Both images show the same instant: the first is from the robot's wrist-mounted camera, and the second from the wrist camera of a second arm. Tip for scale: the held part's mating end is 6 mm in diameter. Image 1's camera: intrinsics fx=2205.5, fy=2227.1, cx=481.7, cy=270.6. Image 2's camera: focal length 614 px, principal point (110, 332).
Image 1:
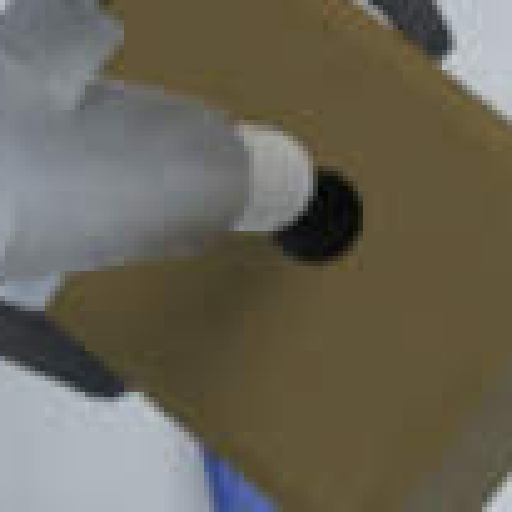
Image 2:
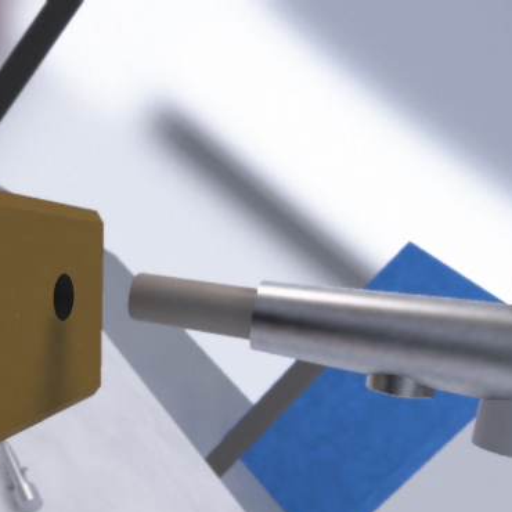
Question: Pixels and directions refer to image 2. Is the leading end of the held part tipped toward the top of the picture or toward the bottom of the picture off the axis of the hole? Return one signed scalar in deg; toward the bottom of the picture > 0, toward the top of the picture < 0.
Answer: -6.0
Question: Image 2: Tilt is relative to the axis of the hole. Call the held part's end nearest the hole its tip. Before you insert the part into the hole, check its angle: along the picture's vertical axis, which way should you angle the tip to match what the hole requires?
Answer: Down
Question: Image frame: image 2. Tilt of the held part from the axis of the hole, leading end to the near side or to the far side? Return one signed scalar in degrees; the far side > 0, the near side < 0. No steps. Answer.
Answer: -0.5
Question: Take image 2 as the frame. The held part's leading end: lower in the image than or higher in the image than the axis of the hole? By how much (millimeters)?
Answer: higher, 0.5 mm
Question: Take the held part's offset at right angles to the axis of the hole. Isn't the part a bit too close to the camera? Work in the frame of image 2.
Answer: Yes
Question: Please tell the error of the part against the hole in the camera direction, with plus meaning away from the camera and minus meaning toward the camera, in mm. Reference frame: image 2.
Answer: -1.4 mm
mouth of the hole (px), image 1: (316, 216)
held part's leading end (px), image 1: (265, 179)
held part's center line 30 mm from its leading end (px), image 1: (65, 171)
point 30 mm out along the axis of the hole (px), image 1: (182, 168)
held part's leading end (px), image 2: (136, 296)
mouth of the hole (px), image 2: (64, 297)
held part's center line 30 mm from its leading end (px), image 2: (402, 337)
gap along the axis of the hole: 10.5 mm
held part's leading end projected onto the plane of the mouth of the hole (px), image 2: (59, 292)
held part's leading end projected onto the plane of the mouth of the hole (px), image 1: (306, 195)
